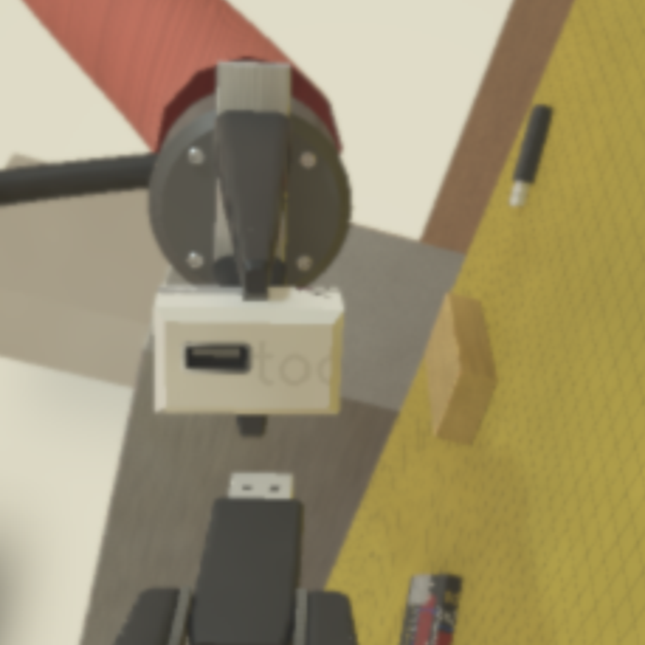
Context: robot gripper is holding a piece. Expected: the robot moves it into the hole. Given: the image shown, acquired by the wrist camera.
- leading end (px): (263, 482)
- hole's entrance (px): (216, 358)
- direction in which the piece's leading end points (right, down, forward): [0.00, -0.36, 0.93]
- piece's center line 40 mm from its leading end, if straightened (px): (266, 600)
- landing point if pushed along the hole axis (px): (262, 448)

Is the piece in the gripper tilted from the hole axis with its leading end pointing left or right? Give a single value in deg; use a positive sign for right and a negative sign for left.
+5

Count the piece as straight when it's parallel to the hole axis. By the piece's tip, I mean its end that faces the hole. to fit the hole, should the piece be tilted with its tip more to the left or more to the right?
left

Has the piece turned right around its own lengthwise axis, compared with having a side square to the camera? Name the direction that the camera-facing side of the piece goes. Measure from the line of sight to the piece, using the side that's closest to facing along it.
no

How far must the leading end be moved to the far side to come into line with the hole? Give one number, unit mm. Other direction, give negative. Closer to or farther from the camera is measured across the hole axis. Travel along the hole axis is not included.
-20.6

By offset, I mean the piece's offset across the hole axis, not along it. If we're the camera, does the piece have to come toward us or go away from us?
toward us

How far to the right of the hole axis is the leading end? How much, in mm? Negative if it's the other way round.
+9.8

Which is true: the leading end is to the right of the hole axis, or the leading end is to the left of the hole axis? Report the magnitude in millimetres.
right, 9.8 mm

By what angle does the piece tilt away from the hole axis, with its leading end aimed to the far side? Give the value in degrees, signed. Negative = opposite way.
-3

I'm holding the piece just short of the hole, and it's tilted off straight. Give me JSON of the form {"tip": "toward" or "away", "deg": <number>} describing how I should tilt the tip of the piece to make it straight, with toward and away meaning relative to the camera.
{"tip": "away", "deg": 3}
